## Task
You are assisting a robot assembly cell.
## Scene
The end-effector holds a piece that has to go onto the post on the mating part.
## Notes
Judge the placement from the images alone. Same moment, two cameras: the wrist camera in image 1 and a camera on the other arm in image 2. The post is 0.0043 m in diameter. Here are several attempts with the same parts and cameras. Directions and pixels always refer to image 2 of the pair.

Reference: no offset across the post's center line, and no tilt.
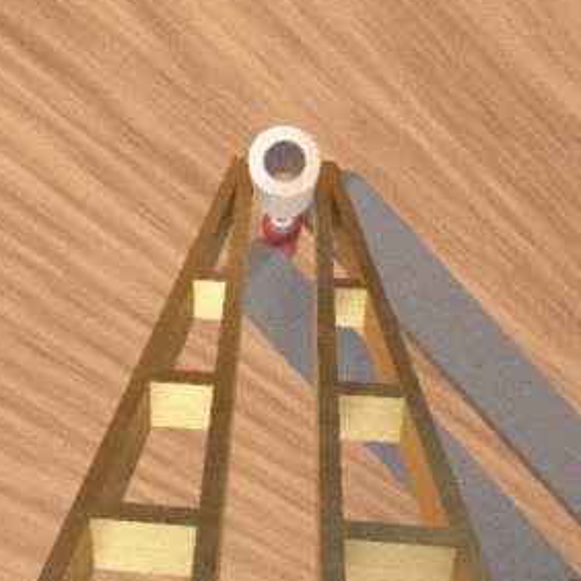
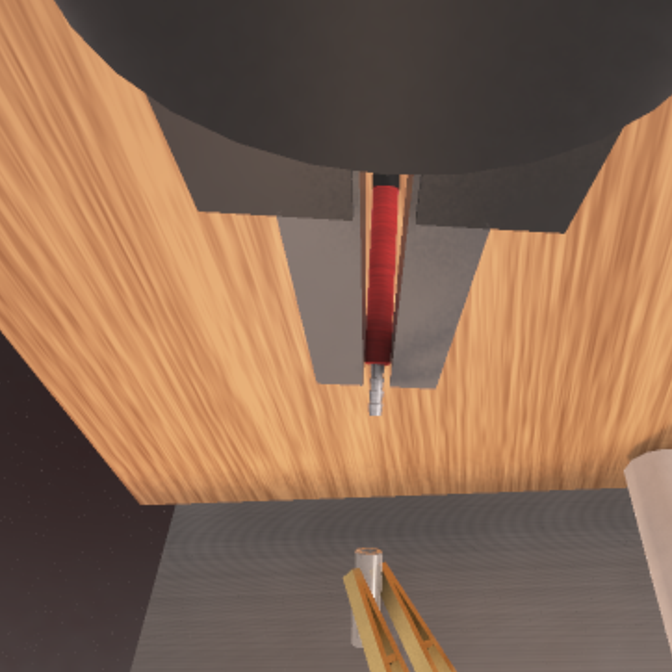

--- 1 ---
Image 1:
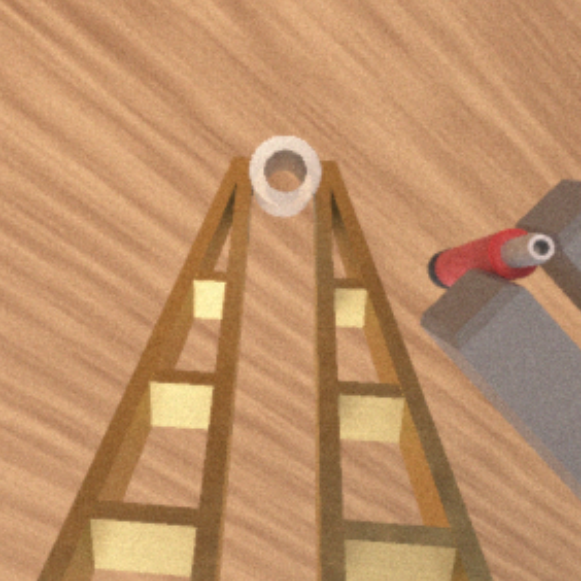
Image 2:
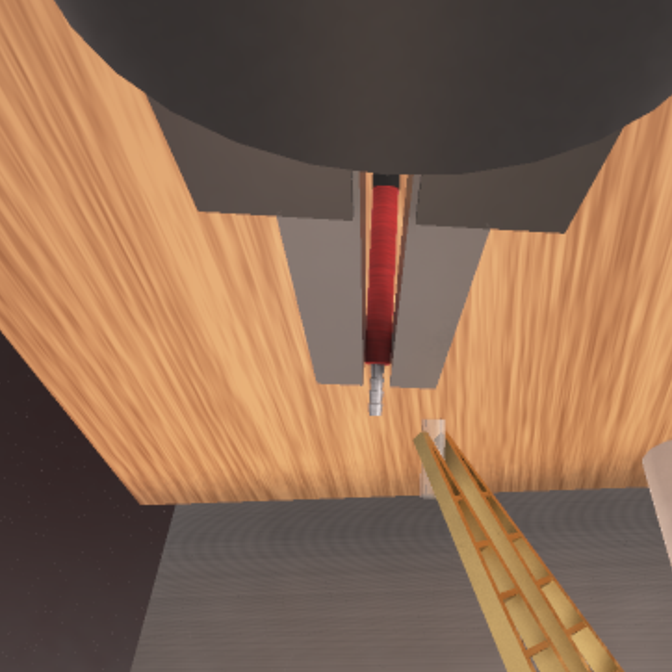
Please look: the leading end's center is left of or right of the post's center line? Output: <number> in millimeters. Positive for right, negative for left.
+17.6
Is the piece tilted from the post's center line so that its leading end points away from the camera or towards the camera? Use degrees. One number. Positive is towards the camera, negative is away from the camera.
-2.2
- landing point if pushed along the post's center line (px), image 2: (433, 416)
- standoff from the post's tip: 0.7 mm

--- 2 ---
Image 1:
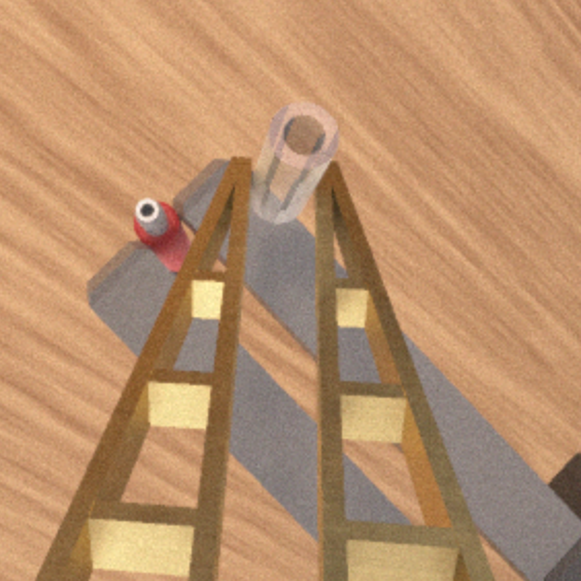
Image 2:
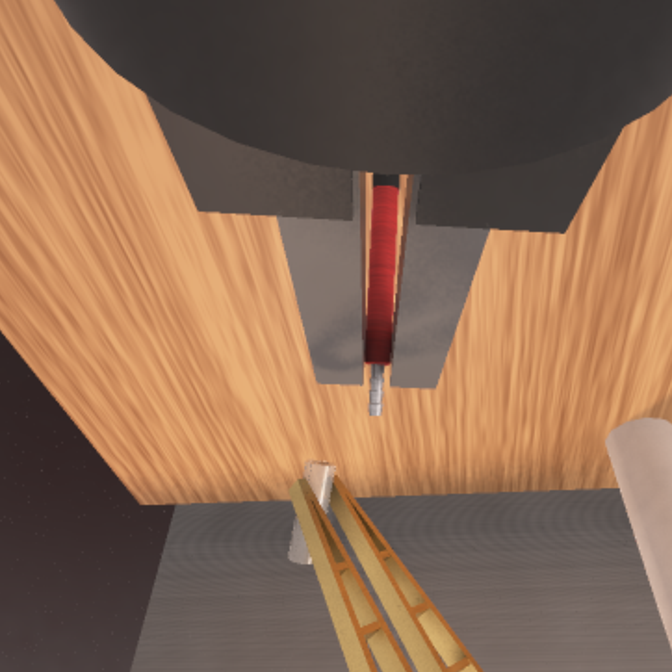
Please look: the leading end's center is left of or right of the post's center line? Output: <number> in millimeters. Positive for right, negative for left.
-13.9
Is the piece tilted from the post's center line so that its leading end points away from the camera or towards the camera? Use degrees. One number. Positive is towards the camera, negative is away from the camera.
+1.1
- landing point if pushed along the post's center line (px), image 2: (323, 414)
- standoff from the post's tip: 12.4 mm

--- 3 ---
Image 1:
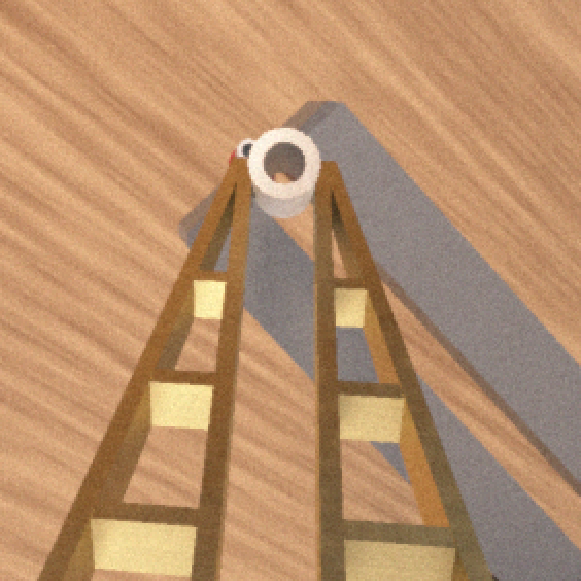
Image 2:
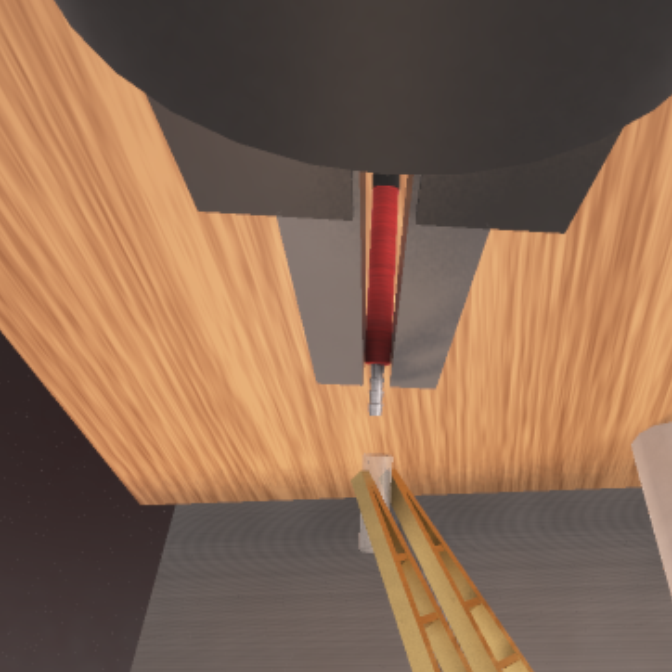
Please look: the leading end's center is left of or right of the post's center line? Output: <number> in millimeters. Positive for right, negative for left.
+1.2
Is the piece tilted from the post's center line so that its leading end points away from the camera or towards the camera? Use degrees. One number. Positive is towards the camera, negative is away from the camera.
0.0
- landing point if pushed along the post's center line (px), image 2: (379, 416)
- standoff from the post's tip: 10.0 mm
